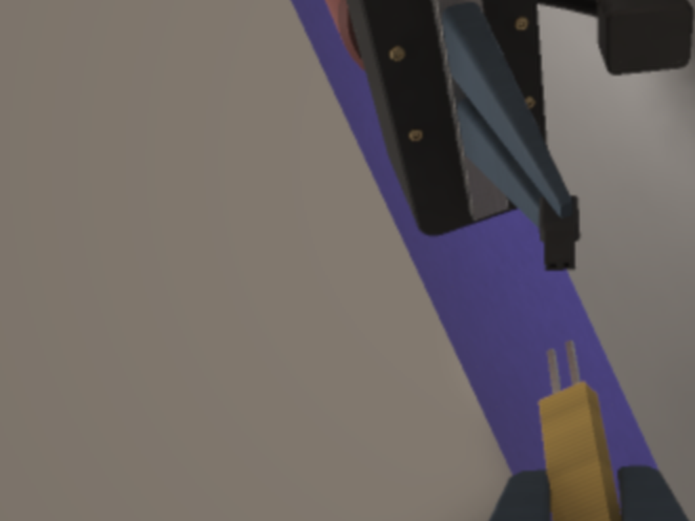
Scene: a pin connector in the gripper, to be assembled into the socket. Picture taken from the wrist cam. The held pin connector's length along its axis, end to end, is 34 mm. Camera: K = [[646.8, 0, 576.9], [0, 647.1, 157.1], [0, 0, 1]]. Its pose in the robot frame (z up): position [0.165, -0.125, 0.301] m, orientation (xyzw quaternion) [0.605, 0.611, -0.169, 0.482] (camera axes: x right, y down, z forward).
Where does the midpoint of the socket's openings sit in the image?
(560, 265)
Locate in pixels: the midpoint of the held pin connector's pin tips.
(560, 346)
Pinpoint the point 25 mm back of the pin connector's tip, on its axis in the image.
(584, 502)
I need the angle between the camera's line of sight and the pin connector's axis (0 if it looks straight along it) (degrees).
55°
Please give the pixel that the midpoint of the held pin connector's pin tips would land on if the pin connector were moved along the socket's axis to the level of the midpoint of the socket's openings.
(557, 165)
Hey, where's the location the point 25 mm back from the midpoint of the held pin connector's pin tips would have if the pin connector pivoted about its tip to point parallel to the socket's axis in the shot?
(562, 504)
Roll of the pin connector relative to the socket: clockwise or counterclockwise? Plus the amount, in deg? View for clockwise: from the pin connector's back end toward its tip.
Can't tell exactly from this view: somewhere between 2° clockwise and 34° counterclockwise. A closer look or another angle would help.
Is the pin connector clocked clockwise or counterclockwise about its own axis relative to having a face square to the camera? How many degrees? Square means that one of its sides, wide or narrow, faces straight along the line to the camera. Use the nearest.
Unclear from this view: somewhere between 5° clockwise and 31° counterclockwise. A closer look or another angle would help.
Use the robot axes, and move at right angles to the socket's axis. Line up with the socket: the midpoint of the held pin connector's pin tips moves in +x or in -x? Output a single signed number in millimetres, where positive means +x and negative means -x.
31.0
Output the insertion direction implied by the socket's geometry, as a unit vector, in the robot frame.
[-0.27, -0.77, -0.58]
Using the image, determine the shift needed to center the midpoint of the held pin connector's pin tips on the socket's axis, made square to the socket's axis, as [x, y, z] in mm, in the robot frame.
[31.0, -10.9, -0.2]
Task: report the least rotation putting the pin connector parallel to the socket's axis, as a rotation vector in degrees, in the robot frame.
[7, -2, 0]
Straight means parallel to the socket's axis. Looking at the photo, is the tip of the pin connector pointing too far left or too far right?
It's pointing too far left.
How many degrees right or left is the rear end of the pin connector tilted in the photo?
7° right.
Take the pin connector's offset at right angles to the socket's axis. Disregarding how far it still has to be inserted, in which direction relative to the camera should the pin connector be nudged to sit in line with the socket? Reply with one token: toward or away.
away
